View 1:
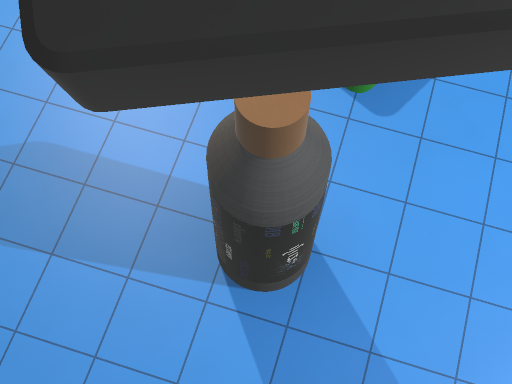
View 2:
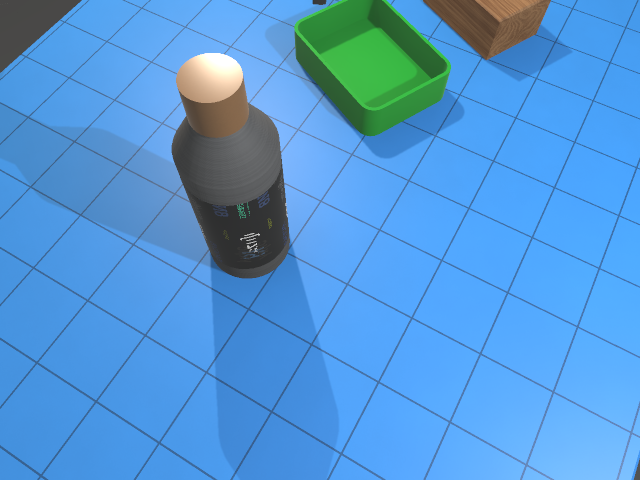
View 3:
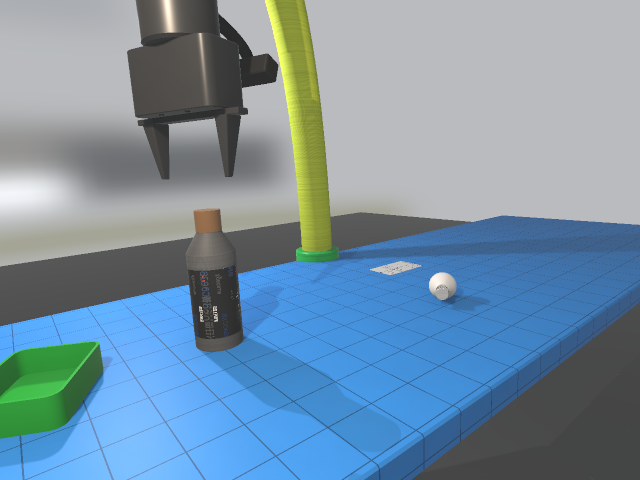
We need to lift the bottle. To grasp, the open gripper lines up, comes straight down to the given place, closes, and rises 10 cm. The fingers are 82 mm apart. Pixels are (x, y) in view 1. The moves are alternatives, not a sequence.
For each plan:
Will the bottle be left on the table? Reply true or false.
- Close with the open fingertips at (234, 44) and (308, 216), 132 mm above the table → false
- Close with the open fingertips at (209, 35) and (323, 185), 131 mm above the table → false
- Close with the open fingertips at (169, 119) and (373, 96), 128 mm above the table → false
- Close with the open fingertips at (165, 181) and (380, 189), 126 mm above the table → true
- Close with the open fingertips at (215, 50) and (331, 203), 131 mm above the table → false
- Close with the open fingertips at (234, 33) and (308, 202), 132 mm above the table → false
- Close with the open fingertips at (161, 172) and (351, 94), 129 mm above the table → false
